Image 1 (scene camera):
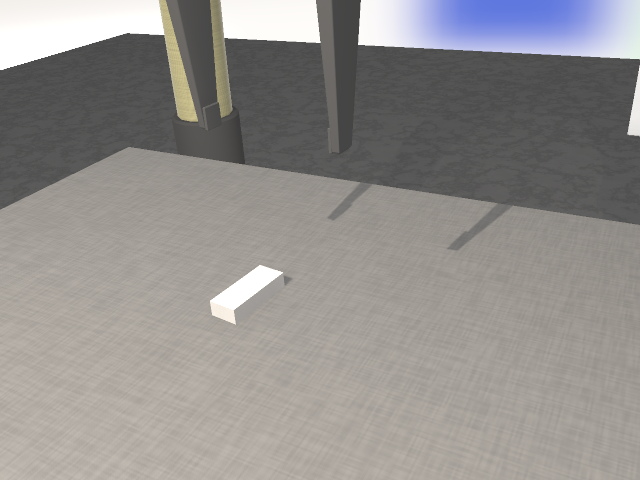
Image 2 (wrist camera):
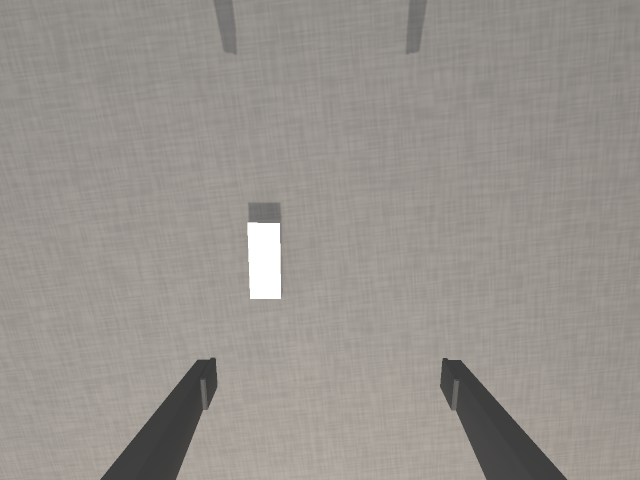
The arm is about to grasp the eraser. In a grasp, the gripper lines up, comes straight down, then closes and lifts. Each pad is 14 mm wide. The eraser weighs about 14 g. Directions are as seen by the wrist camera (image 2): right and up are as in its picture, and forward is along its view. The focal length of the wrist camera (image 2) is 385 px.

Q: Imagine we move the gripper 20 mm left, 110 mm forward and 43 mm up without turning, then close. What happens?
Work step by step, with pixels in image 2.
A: Open fingertips: (229, 257) and (362, 257)
Their height above the table: 23 mm
Way in: clear.
Between the pads: nothing. They close 11 mm short of it.
Answer: The fingers miss it, and close on air.

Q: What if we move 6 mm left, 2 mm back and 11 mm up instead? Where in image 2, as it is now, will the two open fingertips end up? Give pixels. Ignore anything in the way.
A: (202, 346) and (428, 346)

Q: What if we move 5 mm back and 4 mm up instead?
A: (213, 367) and (445, 367)

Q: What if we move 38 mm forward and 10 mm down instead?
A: (236, 365) and (417, 366)

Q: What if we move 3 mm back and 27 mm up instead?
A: (214, 309) and (443, 309)

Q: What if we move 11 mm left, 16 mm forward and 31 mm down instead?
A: (203, 426) and (406, 427)

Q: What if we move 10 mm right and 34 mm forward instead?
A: (254, 348) and (439, 349)

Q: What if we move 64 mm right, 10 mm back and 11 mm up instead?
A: (373, 352) and (612, 353)
